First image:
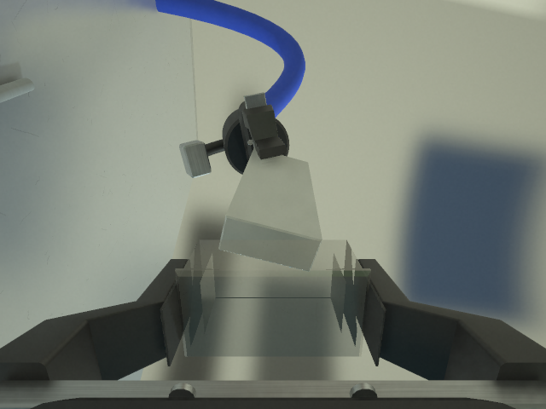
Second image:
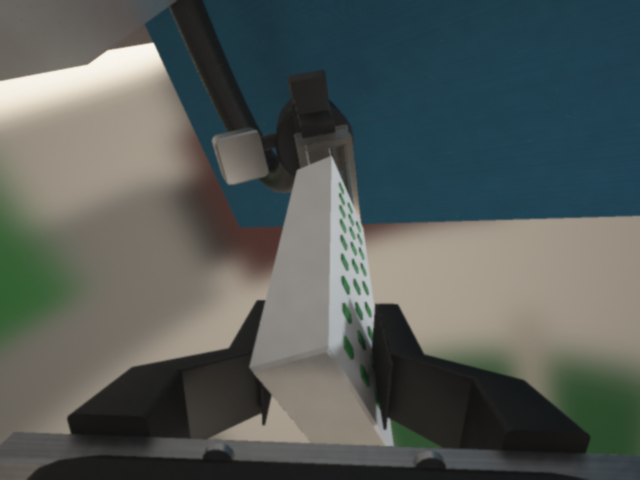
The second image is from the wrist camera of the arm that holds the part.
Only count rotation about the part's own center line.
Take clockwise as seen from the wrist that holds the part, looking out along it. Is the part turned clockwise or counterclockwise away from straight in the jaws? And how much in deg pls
24 degrees counterclockwise
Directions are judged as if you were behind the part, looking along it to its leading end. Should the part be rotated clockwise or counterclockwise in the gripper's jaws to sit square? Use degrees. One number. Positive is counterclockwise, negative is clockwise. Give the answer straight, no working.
-24
